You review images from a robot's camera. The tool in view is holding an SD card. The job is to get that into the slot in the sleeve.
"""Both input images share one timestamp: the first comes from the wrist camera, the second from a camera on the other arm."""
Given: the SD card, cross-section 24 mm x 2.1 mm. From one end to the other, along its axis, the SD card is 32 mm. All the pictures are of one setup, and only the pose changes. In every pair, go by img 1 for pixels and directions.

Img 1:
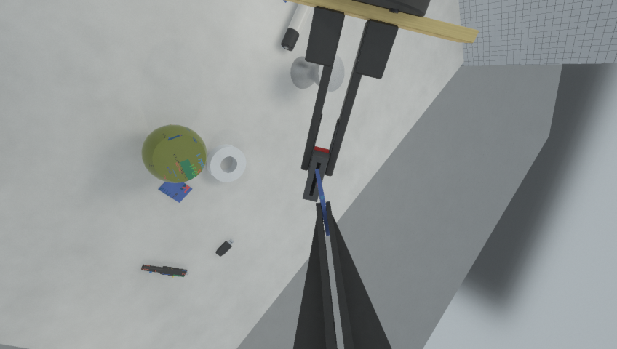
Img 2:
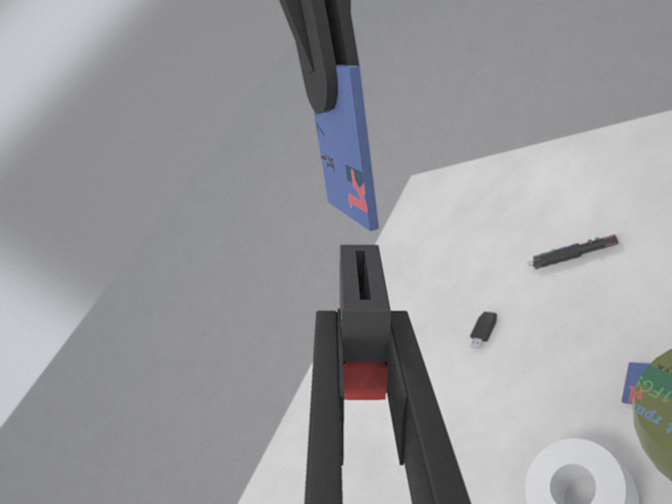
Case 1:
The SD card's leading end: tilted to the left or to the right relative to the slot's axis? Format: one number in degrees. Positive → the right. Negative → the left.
-8.0
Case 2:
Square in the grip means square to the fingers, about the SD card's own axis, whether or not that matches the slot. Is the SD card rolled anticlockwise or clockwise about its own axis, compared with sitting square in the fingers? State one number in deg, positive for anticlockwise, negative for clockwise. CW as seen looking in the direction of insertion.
0.5
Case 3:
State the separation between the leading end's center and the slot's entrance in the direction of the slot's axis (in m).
0.016 m

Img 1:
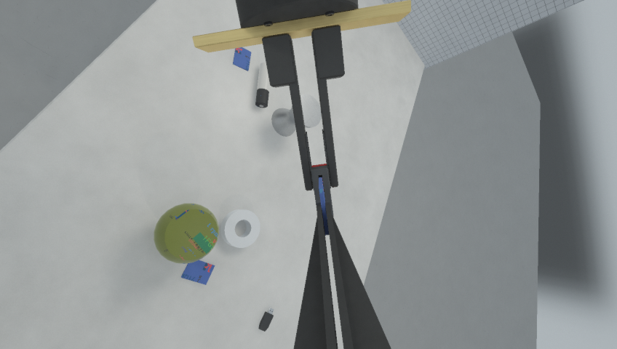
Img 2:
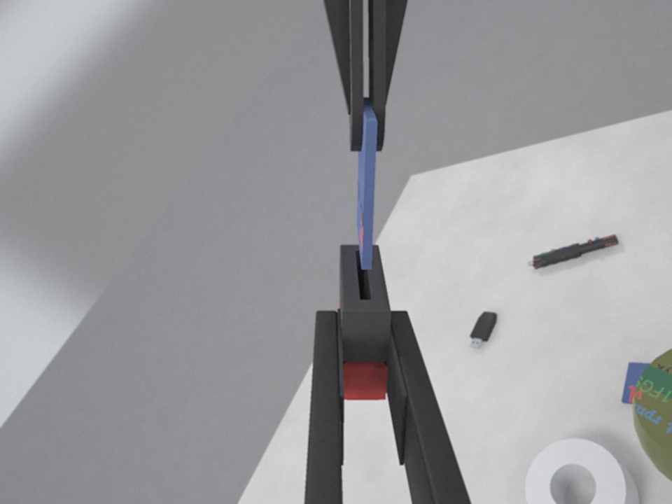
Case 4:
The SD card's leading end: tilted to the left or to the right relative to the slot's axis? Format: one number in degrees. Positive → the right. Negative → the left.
0.0
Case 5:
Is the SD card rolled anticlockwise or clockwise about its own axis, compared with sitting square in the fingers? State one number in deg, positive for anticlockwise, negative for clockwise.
0.0
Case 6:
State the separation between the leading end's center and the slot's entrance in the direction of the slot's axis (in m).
0.007 m

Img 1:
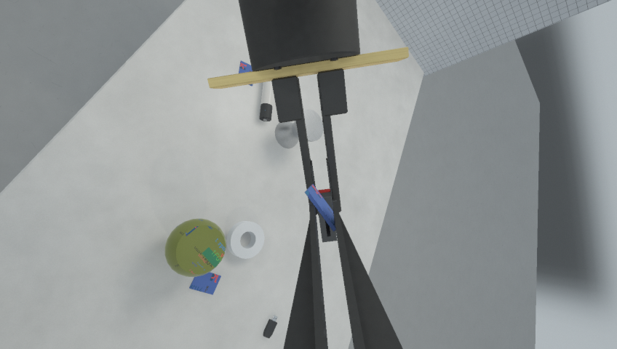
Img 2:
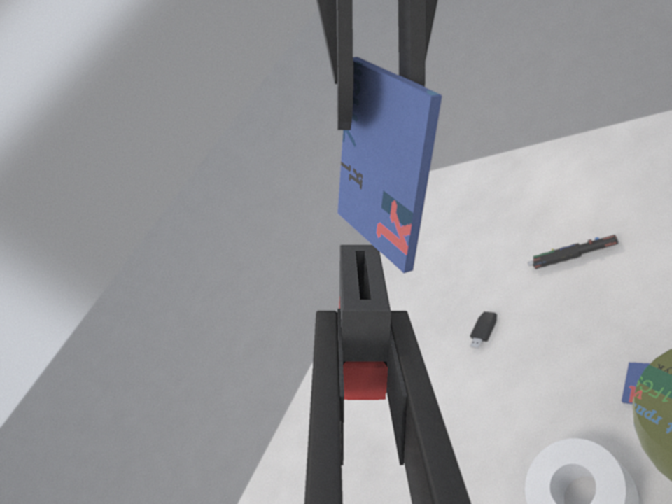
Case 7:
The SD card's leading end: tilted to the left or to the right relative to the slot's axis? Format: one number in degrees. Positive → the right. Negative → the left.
3.1
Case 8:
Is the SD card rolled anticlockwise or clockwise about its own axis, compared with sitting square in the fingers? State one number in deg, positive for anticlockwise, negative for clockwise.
28.8
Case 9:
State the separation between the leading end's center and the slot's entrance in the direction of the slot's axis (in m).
0.018 m

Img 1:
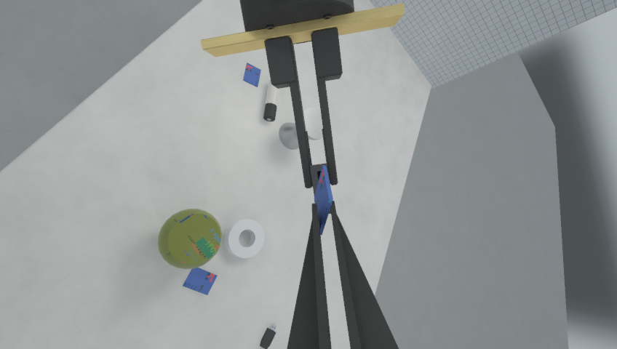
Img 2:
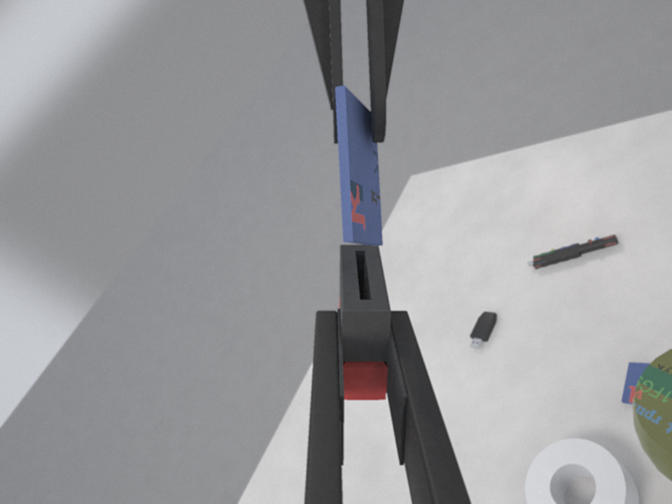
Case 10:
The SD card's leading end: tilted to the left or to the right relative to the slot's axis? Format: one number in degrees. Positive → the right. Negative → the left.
-6.5
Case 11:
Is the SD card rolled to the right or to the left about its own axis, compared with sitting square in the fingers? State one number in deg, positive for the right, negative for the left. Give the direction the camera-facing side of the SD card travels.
19.4
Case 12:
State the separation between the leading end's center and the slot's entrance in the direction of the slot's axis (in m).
0.011 m

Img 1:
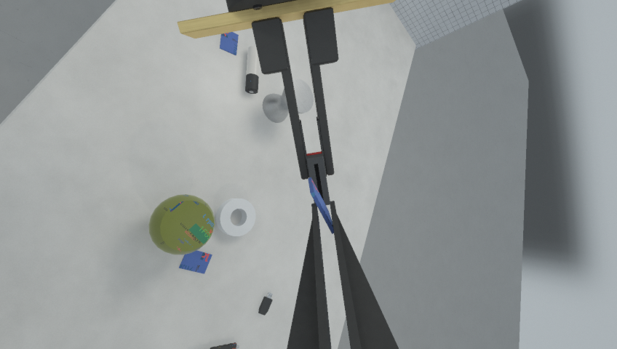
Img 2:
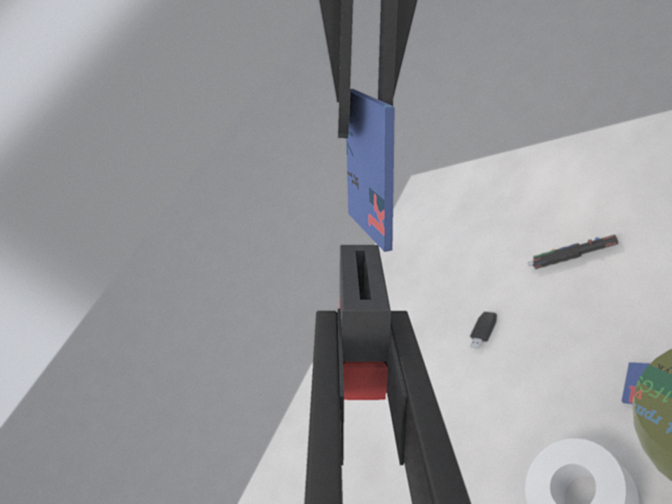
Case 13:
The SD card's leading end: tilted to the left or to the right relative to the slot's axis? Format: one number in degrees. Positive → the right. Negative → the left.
-2.3
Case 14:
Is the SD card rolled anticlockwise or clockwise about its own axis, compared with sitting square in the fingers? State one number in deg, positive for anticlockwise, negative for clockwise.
19.1
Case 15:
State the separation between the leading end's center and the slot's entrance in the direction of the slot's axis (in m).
0.009 m

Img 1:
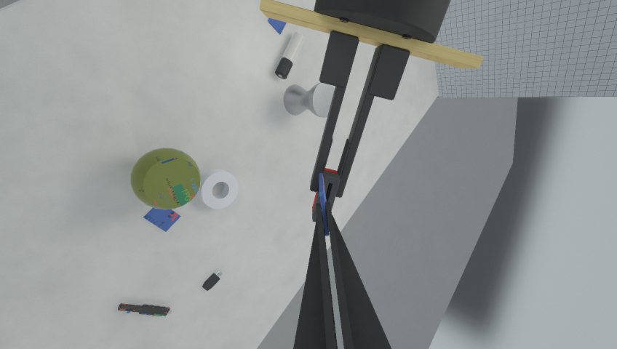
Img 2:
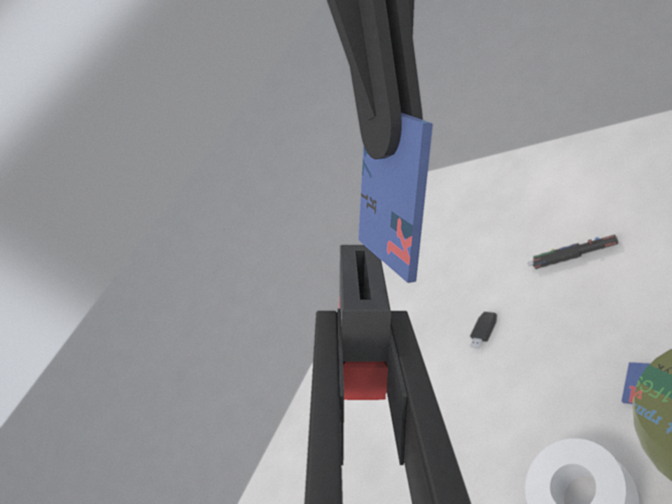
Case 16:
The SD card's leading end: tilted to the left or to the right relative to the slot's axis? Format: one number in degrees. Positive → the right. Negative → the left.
2.9
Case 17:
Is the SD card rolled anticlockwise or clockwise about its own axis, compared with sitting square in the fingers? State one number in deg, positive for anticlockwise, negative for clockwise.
0.0
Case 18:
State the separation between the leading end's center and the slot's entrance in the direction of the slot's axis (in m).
0.008 m
